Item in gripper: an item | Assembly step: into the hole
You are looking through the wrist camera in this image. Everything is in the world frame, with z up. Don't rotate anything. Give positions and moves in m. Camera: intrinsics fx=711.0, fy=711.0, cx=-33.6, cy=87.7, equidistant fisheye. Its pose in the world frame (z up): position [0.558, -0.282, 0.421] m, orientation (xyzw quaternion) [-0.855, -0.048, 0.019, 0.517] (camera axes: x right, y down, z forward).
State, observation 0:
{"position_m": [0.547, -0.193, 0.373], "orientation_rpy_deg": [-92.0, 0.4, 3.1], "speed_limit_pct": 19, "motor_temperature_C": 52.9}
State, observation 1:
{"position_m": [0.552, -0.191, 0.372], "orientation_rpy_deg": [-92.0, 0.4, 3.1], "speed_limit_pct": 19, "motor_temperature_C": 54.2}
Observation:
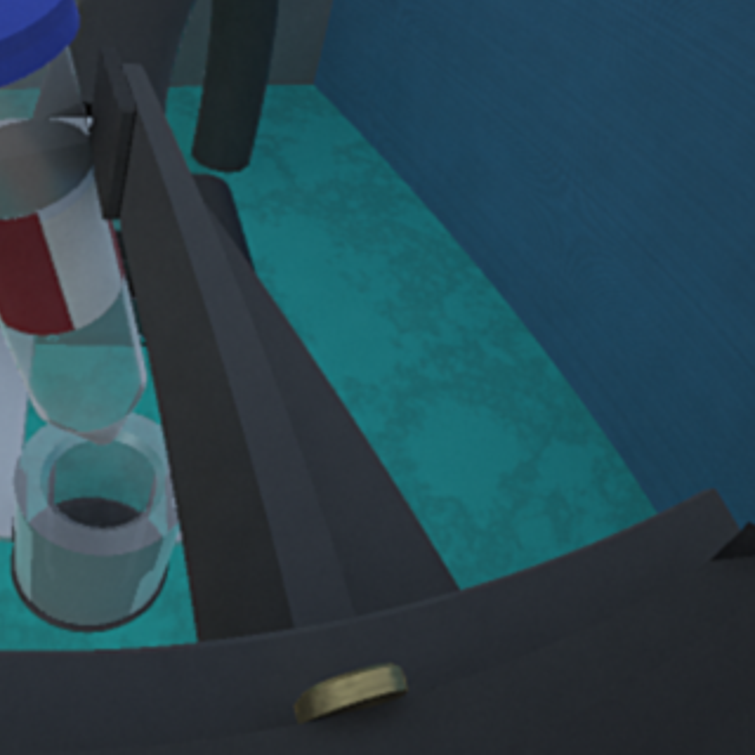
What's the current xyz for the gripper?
[0.552, -0.191, 0.372]
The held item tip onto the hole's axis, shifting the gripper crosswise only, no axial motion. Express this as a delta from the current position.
[0.001, -0.001, 0.000]
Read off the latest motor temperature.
54.2 C
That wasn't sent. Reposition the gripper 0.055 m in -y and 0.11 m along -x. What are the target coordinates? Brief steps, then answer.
Now at [0.552, -0.191, 0.372]
Move by [-0.110, -0.055, 0.000]
x: 0.552 - 0.110 = 0.442
y: -0.191 - 0.055 = -0.246
z: 0.372 + 0.000 = 0.372
Final answer: [0.442, -0.246, 0.372]
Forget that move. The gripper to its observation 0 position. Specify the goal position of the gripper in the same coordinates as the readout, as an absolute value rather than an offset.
[0.547, -0.193, 0.373]
